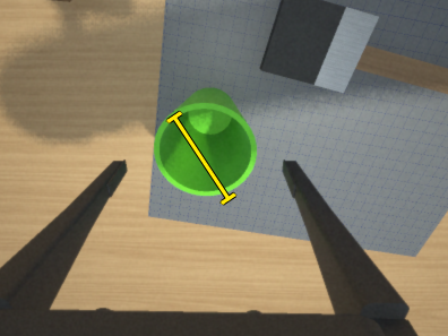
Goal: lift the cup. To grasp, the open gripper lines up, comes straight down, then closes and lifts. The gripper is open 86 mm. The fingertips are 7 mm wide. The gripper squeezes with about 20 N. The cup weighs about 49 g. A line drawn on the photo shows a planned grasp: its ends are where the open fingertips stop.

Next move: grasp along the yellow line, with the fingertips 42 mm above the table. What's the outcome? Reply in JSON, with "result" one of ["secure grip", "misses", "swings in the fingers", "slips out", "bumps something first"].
{"result": "bumps something first"}
